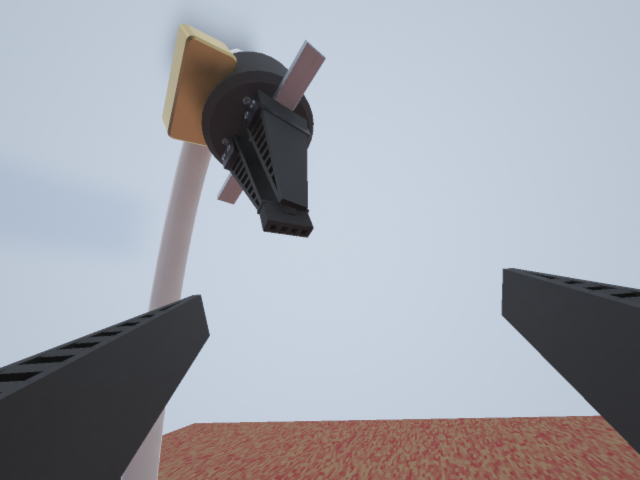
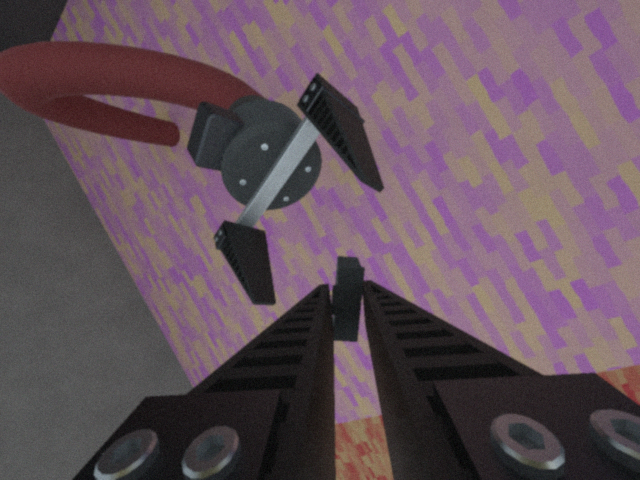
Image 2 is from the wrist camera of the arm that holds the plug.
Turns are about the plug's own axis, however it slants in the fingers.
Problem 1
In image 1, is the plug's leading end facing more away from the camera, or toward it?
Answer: toward
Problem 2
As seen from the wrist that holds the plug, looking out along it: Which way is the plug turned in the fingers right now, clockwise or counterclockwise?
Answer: clockwise
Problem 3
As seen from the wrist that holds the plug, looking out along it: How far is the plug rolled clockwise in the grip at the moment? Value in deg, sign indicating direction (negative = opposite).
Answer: 10
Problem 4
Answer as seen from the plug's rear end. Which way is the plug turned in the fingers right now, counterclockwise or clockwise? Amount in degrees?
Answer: clockwise, 10°
